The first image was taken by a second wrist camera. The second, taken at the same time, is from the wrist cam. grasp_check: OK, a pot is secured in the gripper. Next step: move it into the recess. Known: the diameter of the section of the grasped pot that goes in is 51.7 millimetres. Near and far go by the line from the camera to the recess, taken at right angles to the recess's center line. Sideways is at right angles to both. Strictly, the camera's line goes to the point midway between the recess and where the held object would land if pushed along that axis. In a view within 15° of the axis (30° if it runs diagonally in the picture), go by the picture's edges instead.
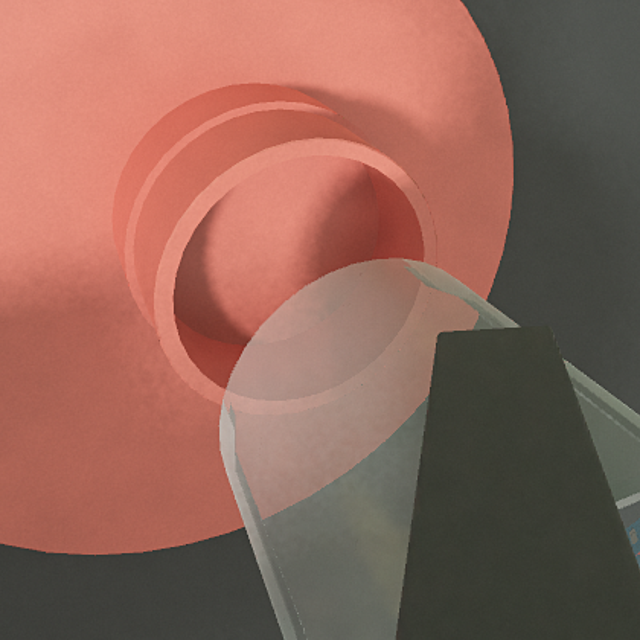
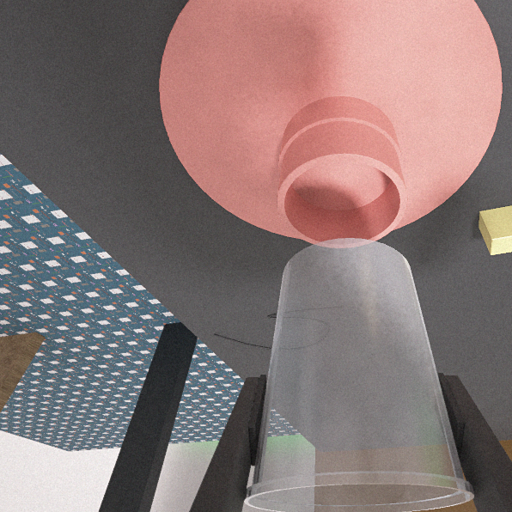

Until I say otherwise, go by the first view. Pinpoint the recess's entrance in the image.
(308, 280)
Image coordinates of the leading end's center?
(366, 395)
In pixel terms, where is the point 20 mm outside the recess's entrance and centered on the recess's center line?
(339, 319)
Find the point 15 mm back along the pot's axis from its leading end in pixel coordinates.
(402, 444)
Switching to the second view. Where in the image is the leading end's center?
(346, 279)
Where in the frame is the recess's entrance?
(342, 207)
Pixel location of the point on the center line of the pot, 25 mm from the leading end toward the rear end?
(349, 339)
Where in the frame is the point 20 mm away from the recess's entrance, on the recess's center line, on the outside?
(343, 237)
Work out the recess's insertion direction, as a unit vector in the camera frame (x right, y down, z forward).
[-0.01, -0.69, 0.72]
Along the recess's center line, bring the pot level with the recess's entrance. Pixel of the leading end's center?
(342, 199)
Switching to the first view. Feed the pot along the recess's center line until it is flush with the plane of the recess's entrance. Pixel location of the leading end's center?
(284, 286)
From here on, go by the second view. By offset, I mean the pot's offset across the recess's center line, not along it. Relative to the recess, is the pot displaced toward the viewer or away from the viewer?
Toward the viewer
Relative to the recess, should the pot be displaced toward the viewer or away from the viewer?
Away from the viewer
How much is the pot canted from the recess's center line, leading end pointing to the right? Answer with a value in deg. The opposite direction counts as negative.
0
